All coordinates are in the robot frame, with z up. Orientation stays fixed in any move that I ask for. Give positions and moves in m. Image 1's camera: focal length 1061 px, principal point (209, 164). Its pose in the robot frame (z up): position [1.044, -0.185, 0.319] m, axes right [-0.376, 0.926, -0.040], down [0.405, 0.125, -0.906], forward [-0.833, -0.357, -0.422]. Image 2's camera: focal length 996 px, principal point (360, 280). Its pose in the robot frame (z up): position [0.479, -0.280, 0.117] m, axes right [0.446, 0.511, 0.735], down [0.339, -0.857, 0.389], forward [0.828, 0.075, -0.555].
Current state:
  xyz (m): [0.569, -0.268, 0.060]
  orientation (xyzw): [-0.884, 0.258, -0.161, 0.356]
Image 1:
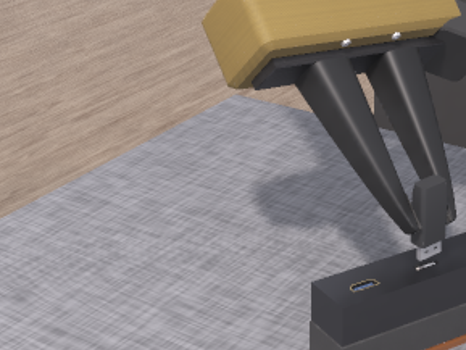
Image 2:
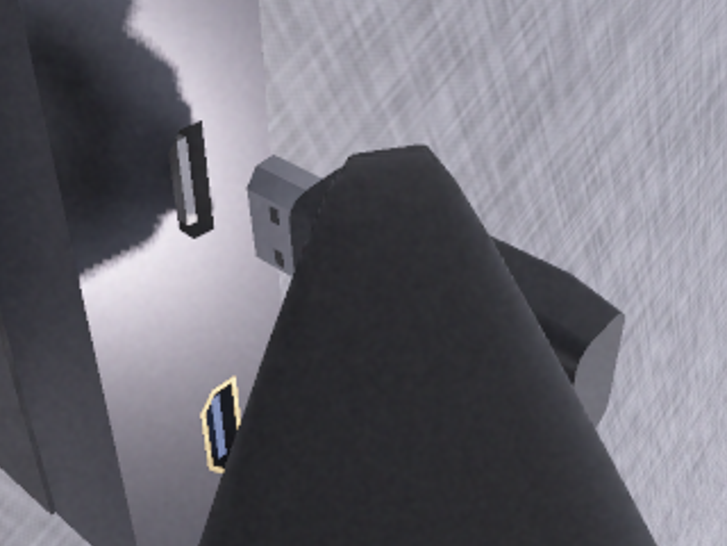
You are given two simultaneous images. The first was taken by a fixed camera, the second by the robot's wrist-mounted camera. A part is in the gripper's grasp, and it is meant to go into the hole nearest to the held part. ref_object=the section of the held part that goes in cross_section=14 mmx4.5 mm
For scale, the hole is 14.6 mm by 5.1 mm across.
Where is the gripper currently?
[0.569, -0.268, 0.060]
